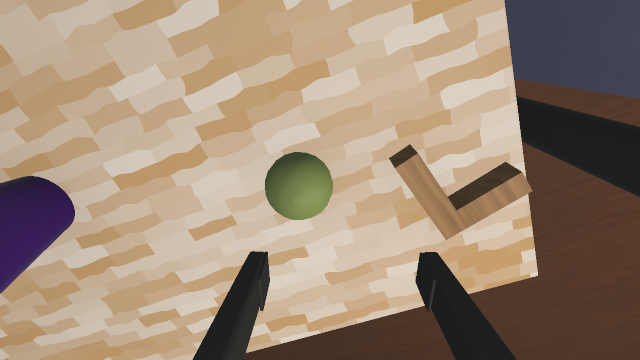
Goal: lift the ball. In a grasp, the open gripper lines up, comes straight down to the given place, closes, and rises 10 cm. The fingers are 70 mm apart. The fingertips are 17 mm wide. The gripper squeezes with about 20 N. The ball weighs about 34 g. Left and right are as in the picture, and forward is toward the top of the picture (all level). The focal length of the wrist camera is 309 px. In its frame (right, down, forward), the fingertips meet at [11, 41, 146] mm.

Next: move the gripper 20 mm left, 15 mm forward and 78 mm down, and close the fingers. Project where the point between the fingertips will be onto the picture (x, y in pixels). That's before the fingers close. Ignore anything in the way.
[307, 175]

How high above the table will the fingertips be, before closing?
27 mm

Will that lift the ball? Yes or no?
Yes
